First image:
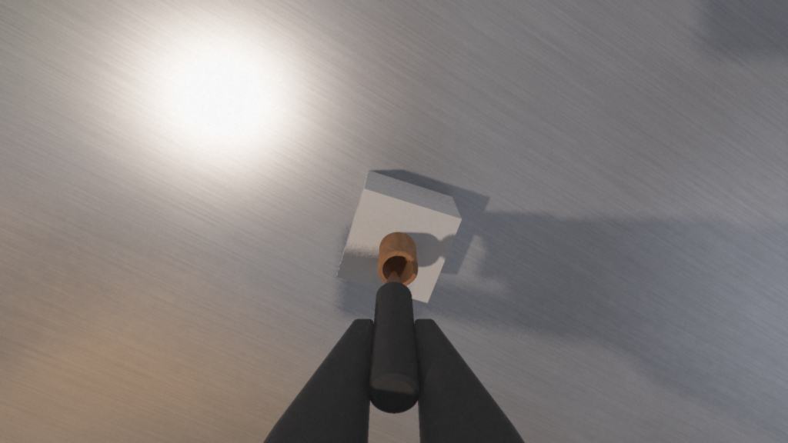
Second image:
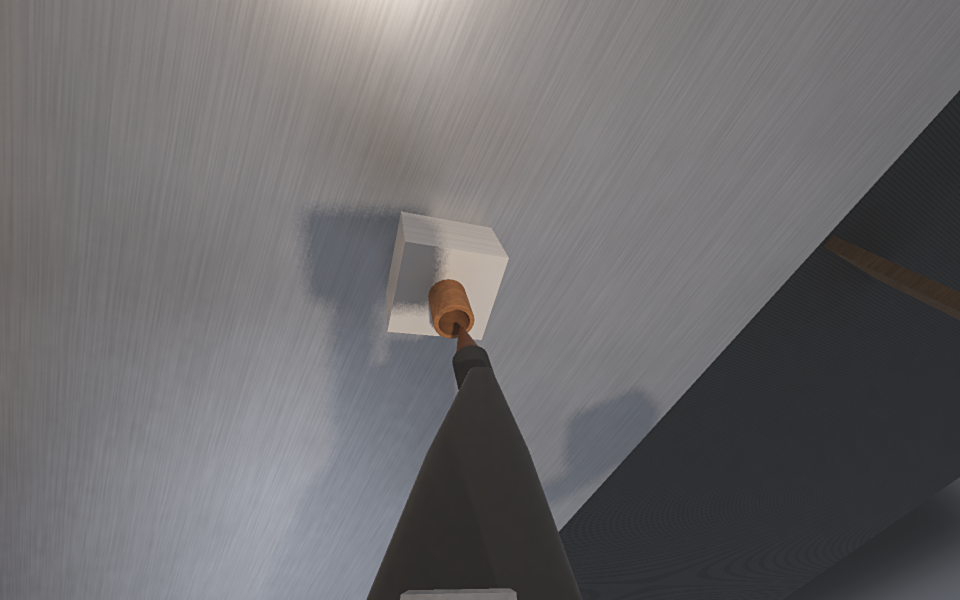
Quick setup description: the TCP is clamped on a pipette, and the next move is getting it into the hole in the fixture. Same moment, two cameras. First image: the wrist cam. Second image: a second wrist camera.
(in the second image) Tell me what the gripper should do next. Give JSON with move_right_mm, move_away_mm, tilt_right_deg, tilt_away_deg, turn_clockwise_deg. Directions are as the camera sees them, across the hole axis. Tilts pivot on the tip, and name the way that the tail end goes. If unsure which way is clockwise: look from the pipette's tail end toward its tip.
{"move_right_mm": -1.8, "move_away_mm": 1.2, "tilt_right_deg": 0, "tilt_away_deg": 0, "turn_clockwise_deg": 0}
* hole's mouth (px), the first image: (397, 269)
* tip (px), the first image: (393, 273)
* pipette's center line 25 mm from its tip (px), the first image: (393, 312)
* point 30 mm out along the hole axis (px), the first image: (398, 315)
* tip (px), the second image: (461, 328)
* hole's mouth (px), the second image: (454, 322)
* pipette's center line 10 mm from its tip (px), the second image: (466, 346)
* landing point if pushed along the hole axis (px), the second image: (458, 318)
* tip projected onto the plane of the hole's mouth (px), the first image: (393, 265)
